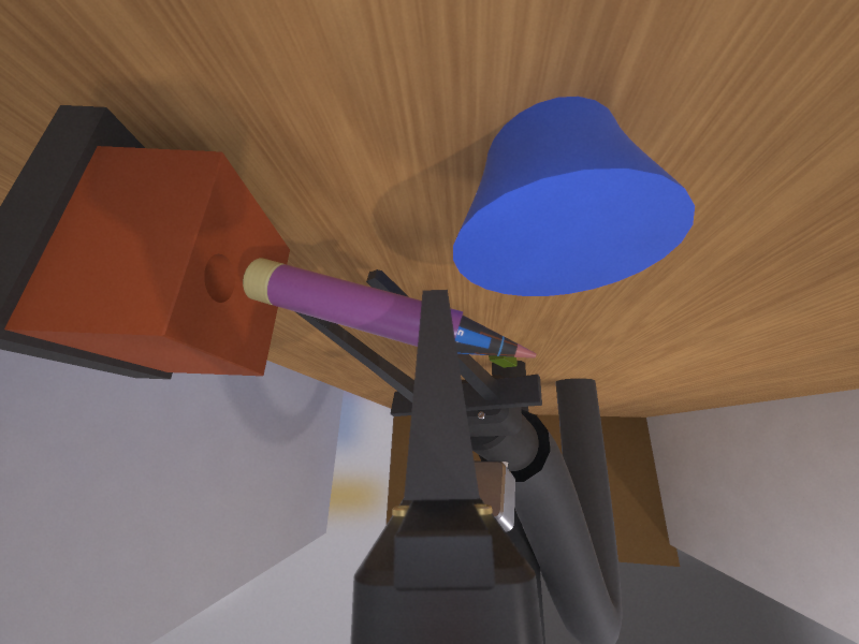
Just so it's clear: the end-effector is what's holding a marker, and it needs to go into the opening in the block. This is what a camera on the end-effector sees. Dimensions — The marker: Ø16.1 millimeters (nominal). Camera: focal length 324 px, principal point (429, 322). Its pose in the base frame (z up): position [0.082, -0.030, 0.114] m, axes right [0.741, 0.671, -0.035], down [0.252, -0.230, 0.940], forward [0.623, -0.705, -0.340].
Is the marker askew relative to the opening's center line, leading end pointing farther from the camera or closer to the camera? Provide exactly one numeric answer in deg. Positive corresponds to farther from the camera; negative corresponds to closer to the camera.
+10

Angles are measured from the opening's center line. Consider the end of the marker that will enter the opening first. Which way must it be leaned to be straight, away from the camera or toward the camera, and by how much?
Toward the camera, 10°

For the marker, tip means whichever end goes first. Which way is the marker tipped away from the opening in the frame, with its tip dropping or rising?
rising

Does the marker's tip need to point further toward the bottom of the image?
Yes

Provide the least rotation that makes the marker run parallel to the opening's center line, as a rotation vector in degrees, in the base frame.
[-10, 11, -3]

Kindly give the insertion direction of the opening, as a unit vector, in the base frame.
[-0.76, -0.65, 0.00]

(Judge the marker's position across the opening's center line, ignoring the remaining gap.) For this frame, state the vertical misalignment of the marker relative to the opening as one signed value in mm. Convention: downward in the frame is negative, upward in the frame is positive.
+0.6 mm

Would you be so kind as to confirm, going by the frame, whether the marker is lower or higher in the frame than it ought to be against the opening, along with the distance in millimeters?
Higher, 0.6 mm
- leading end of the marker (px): (256, 278)
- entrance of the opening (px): (220, 278)
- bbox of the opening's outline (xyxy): [204, 254, 235, 302]
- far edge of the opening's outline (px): (235, 279)
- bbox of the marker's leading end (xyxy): [242, 260, 268, 296]
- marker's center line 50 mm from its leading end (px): (380, 312)
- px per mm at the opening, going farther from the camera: 1.7
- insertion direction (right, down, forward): [-1.00, -0.04, -0.01]
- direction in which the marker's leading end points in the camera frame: [-0.96, -0.26, 0.13]
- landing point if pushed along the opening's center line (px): (222, 277)
